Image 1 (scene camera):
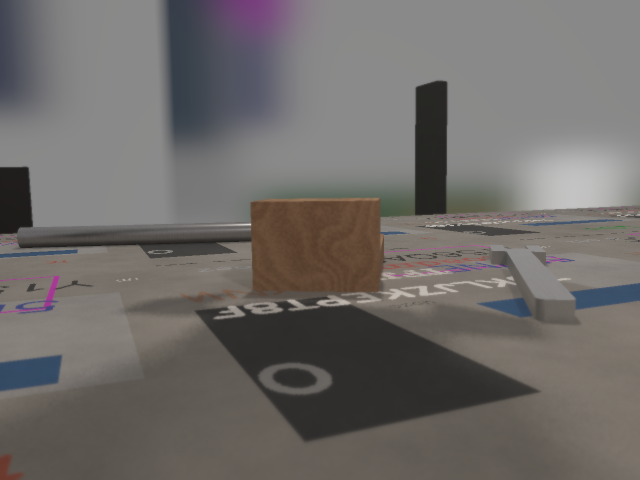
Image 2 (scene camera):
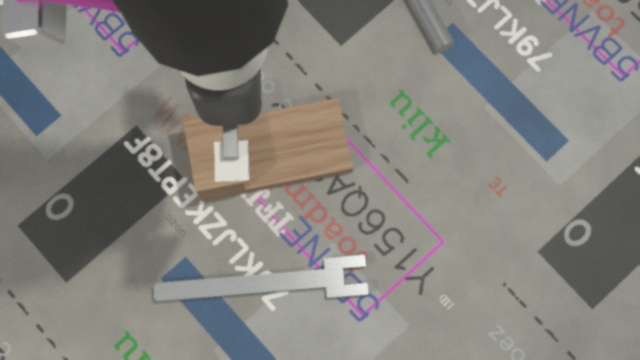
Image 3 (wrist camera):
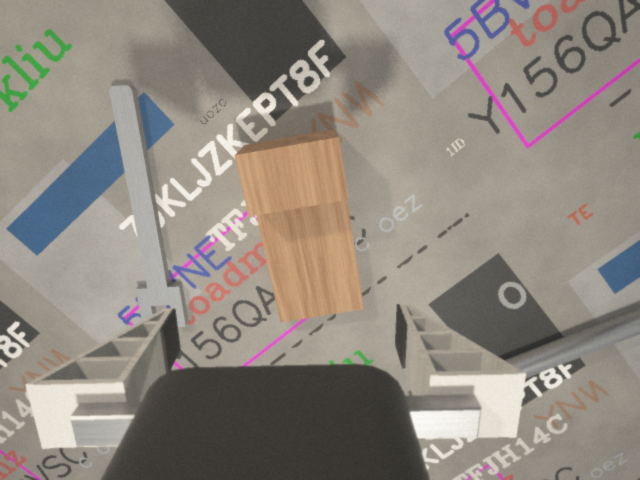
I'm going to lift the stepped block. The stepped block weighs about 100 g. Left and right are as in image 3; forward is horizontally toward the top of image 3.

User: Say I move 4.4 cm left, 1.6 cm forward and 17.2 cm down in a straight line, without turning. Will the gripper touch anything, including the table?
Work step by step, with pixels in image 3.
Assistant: Path of the gripper's tip: (287, 326) to (234, 178)
Height above the table: 16.4 cm to -0.8 cm
After 12.6 cm, a finger hits the stepped block at (308, 190).
Answer: Yes
